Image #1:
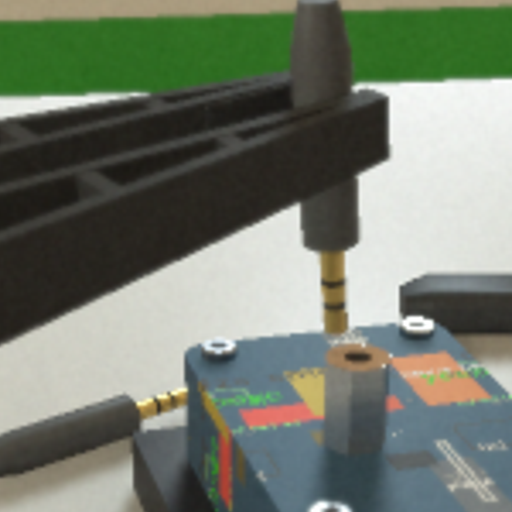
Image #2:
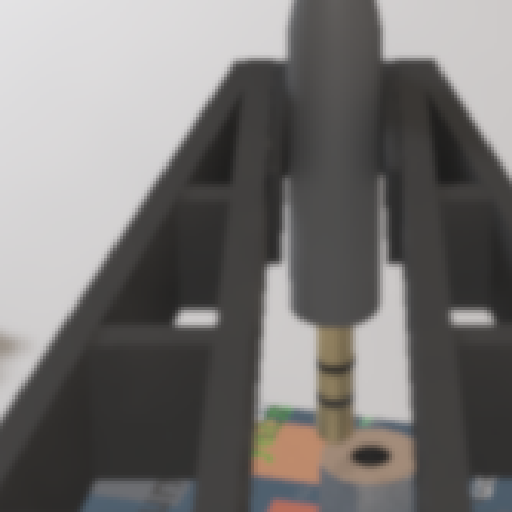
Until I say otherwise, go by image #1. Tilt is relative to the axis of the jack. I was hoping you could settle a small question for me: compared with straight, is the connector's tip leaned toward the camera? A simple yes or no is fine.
No
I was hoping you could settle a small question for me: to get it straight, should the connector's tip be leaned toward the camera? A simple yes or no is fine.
Yes
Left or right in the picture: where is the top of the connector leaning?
Left
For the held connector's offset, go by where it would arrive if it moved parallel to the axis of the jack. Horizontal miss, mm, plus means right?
-3.3 mm
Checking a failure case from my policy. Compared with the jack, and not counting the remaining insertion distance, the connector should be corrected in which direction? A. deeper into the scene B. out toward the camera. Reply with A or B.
B
